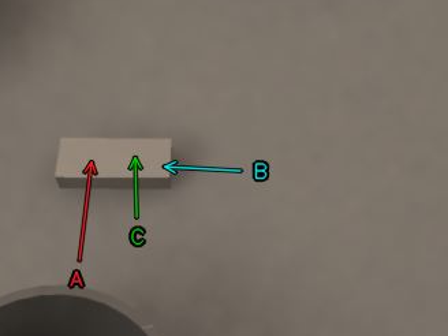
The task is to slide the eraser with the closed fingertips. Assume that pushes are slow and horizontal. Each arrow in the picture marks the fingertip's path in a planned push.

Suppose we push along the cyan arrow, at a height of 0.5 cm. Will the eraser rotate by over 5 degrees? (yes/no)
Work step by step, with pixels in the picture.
The push goes from (240, 170) to (164, 166).
In the picture, it goes mostly left.
The center of mass is at (115, 163).
The push's line passes through the center of mass.
Pushing left, through the center of mass, slides it with almost no turn.
Answer: no
